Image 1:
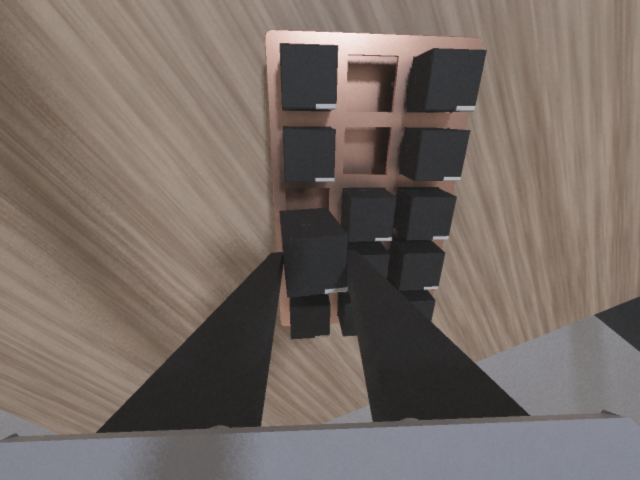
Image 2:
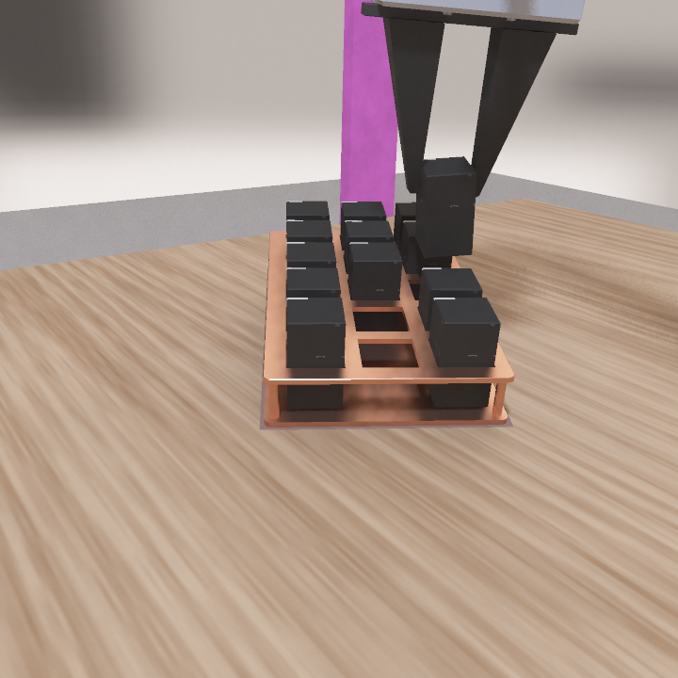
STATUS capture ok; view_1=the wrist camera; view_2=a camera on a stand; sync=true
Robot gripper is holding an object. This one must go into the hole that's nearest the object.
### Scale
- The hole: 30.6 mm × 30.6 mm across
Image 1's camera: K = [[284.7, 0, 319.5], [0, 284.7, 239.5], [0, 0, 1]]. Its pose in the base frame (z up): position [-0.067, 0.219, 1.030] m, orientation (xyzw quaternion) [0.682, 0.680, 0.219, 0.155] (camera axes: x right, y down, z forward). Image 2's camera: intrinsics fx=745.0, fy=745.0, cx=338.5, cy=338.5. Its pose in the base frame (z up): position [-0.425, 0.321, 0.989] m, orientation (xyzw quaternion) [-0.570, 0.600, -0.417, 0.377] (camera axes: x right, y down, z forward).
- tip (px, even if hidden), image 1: [304, 231]
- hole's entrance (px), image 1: [307, 209]
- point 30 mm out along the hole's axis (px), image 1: [310, 224]
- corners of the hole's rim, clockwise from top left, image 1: [285, 188], [329, 187], [328, 229], [286, 230]
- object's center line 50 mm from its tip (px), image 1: [316, 265]
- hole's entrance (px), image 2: [435, 289]
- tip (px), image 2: [443, 246]
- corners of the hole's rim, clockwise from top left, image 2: [407, 279], [454, 279], [464, 300], [414, 300]
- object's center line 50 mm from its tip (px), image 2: [446, 168]
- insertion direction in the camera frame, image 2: [-0.03, 0.87, 0.49]
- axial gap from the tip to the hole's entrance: 26.3 mm
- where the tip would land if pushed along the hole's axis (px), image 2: [438, 285]
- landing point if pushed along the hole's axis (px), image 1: [302, 218]

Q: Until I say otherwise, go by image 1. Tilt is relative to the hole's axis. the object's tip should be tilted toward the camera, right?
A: yes

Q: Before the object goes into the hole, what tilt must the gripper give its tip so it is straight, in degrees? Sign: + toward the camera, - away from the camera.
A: +2°

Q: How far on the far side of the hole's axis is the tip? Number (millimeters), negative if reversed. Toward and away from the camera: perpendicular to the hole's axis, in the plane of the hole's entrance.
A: +5.7

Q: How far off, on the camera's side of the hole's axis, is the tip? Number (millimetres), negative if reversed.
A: -5.7

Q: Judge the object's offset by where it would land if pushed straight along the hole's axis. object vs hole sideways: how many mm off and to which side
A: 4.2 mm, left

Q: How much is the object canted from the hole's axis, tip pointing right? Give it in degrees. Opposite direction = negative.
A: -4

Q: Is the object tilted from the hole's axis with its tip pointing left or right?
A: left
